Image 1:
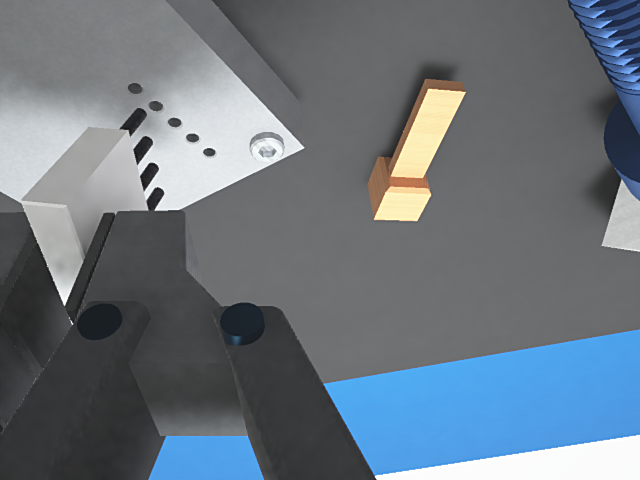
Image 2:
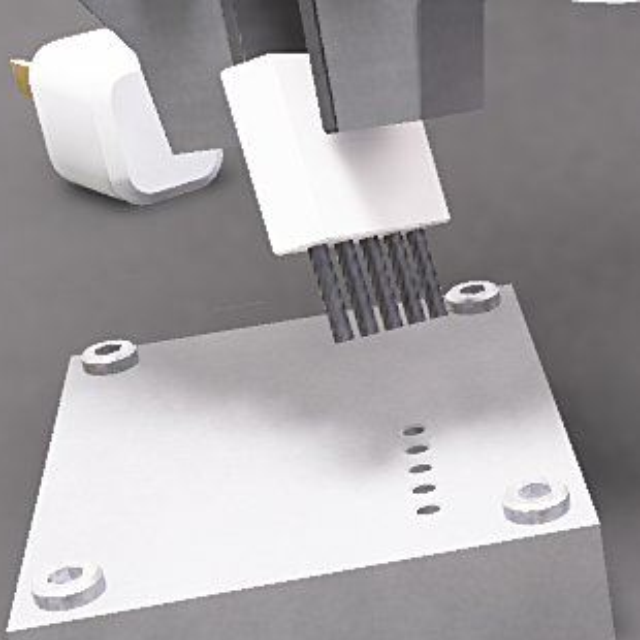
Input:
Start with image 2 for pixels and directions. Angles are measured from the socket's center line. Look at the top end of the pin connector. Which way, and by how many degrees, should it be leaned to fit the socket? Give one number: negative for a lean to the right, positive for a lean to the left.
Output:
-6°

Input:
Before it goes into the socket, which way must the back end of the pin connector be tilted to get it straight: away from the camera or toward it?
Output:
The back end must be tilted 21° toward the camera.

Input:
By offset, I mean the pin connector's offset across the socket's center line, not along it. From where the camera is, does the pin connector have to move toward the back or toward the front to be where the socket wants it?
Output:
front
